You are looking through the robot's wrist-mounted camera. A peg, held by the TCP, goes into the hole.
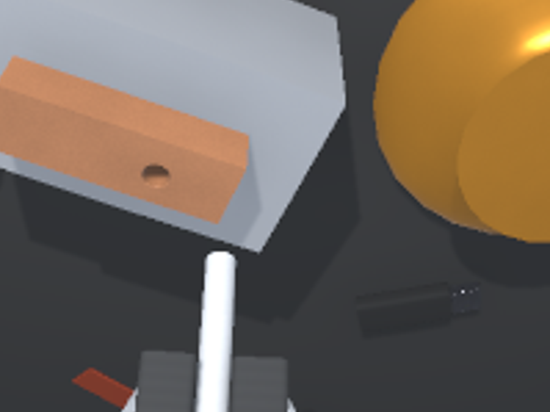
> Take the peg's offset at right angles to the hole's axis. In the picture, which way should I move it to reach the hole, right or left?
left
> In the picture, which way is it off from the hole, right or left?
right
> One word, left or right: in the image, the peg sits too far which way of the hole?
right
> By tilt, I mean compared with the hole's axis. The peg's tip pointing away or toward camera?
toward
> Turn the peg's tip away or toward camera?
away
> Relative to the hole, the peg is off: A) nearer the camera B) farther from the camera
A
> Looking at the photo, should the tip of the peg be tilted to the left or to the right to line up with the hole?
To the right.
